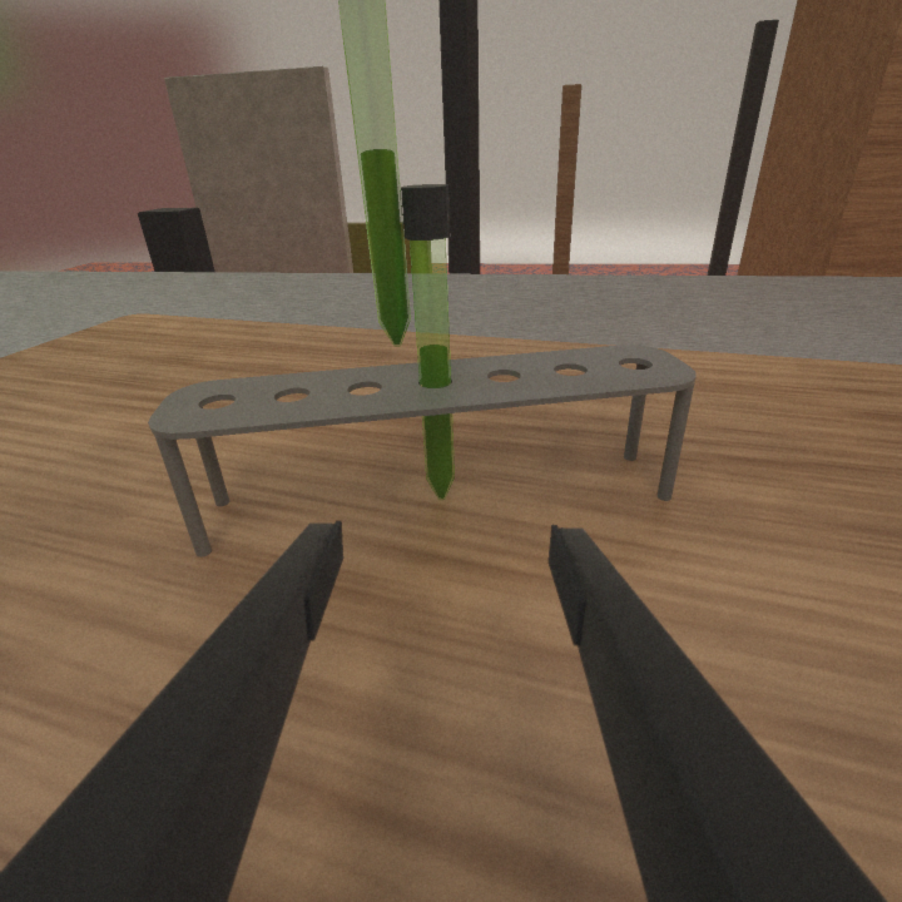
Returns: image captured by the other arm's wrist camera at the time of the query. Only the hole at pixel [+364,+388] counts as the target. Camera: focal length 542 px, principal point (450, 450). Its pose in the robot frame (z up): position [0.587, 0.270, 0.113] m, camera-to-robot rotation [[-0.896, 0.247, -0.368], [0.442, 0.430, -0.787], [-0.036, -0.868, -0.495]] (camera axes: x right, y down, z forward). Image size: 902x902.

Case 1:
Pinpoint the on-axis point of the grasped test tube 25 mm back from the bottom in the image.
(389, 272)
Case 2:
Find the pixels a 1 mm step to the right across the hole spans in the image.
3.2
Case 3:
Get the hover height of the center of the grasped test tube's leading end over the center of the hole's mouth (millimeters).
9.9 mm
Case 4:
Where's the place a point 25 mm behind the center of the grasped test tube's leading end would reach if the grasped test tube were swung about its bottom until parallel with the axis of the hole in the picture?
(390, 266)
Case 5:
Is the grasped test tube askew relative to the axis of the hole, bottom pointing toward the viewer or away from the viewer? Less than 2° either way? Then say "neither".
Away
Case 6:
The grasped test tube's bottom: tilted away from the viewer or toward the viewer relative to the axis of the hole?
Away
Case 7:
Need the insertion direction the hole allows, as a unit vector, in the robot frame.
[0.00, 0.00, -1.00]
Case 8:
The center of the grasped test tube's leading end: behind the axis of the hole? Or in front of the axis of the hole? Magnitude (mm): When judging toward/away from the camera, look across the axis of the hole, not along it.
Behind, 10.2 mm
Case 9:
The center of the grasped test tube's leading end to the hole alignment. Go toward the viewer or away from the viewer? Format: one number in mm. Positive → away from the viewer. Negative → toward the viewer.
-10.2
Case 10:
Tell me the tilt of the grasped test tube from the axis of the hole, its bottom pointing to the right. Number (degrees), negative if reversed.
1
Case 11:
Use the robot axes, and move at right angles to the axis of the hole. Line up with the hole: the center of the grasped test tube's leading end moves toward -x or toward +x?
+x
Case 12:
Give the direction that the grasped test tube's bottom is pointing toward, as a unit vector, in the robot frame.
[-0.09, -0.21, -0.97]
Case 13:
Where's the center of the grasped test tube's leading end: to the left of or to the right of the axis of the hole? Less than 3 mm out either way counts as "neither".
Right
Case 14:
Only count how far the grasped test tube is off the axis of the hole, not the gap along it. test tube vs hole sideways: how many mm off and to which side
11.9 mm, right
